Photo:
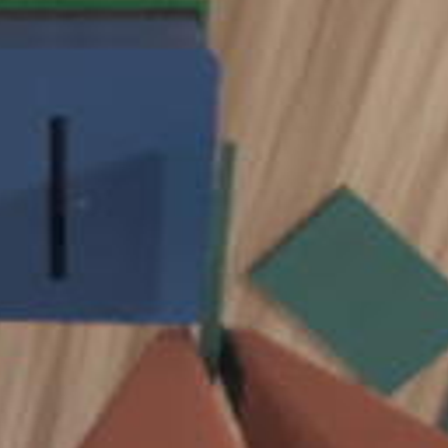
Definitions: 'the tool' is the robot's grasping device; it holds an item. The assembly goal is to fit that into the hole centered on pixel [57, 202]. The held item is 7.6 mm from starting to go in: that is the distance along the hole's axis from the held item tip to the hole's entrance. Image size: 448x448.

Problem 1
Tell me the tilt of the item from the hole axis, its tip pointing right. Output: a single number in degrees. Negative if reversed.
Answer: 9
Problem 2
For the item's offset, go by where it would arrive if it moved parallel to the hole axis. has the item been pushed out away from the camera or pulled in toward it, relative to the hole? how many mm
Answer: pushed out away from the camera, 5.3 mm
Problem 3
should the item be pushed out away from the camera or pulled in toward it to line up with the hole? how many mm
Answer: pulled in toward the camera, 5.3 mm
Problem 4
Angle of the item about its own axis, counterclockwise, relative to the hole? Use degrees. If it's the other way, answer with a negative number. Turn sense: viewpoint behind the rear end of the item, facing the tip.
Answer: -1
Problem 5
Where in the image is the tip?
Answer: [222, 226]
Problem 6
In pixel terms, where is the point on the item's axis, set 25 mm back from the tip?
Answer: [216, 279]
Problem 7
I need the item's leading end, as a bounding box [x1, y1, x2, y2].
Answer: [209, 140, 237, 307]
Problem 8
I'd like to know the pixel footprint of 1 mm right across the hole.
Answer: 4.7
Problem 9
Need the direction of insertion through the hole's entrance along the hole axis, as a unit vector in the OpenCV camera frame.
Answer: [0.08, -0.31, 0.95]
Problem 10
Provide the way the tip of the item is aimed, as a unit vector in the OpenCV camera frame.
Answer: [0.24, -0.31, 0.92]
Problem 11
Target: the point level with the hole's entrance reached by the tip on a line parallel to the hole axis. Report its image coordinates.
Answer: [218, 212]
